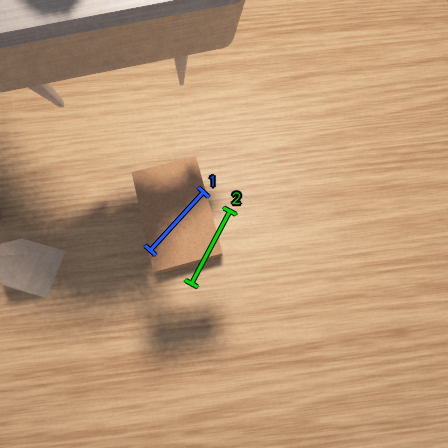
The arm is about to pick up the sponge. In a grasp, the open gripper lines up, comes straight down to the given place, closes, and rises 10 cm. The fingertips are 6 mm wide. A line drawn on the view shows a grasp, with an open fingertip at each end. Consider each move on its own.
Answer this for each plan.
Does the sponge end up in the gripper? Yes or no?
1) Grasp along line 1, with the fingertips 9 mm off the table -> No
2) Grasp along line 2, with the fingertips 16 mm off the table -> No
